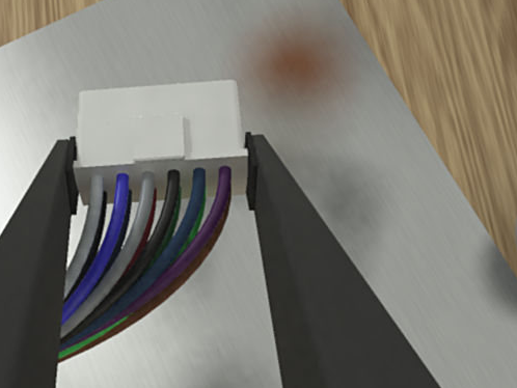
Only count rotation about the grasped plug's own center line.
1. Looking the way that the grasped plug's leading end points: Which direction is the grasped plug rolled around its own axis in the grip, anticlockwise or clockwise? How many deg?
Anticlockwise, 4 deg
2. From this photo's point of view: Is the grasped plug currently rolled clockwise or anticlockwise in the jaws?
Anticlockwise
